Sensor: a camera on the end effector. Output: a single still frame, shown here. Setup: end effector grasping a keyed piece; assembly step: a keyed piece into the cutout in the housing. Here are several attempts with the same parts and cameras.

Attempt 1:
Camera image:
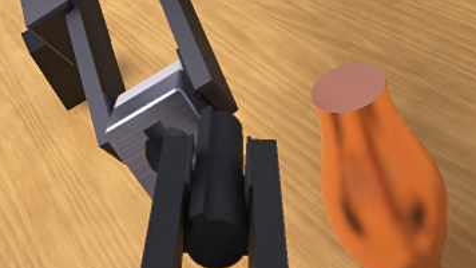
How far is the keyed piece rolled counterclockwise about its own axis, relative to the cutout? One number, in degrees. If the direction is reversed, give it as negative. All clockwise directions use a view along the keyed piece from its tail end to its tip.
-3
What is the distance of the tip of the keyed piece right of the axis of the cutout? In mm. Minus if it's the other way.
11.2
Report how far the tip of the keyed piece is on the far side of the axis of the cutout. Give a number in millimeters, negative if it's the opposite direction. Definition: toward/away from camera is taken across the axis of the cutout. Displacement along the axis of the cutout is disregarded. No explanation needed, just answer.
-6.2
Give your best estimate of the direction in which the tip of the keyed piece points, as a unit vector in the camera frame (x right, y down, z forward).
[0.03, -0.36, 0.93]

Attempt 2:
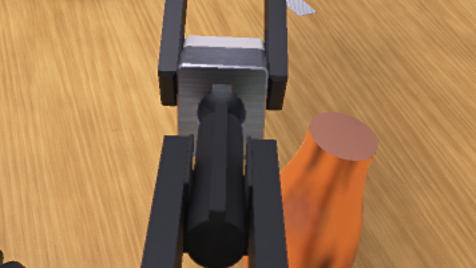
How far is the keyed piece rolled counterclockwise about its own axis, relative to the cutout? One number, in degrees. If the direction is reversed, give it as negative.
0
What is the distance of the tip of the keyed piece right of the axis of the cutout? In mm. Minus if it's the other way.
0.0
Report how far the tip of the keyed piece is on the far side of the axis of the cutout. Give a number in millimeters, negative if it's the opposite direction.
0.0
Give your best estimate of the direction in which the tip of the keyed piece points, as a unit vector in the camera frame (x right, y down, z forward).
[0.03, -0.36, 0.93]

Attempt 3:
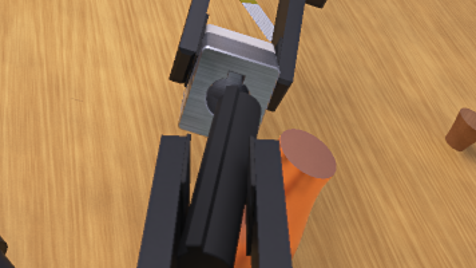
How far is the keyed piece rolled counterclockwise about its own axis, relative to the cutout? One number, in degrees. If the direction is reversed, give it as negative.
30
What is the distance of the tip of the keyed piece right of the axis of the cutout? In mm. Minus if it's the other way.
2.5
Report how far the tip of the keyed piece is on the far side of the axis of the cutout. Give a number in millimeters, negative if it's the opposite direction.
-7.4
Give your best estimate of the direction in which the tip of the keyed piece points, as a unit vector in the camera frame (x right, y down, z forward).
[0.17, -0.60, 0.78]

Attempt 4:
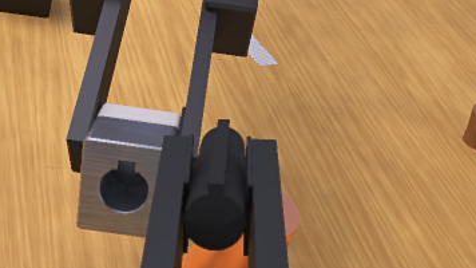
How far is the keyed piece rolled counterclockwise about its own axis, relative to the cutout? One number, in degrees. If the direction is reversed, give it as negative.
6
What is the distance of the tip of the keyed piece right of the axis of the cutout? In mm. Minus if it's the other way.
20.2
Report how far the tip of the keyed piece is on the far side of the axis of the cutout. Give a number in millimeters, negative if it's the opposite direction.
-16.4
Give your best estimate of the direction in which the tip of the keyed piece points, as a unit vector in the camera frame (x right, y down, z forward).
[0.04, -0.18, 0.98]

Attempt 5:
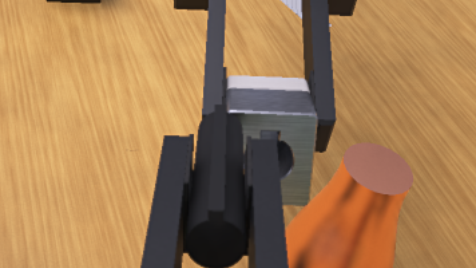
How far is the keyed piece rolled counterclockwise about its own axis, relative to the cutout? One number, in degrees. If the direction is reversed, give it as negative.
1
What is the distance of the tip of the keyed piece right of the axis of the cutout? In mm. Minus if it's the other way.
-10.6
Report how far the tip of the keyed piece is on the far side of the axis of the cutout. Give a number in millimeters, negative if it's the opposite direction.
-9.0
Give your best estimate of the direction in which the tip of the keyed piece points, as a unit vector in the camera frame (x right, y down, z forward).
[0.03, -0.36, 0.93]

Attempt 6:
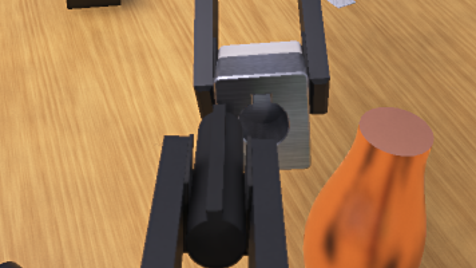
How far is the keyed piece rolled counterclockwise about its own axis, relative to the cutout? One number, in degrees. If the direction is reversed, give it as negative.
-3
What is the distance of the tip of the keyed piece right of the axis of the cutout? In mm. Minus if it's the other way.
-9.6
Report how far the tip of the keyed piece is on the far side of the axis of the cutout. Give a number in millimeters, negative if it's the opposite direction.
0.7
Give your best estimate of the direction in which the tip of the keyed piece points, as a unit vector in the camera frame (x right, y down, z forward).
[0.03, -0.36, 0.93]

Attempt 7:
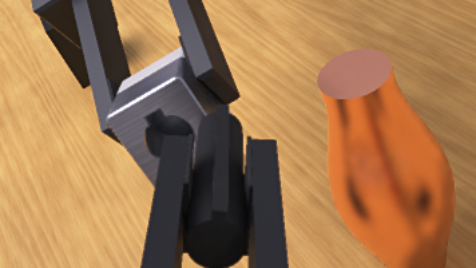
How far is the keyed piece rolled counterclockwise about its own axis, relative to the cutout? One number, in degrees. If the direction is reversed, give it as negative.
-38
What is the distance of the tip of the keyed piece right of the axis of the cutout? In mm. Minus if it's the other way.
11.2
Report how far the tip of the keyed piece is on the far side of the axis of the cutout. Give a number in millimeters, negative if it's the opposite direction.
-5.2
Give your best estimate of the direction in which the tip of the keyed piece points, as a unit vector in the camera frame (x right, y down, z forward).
[0.03, -0.36, 0.93]
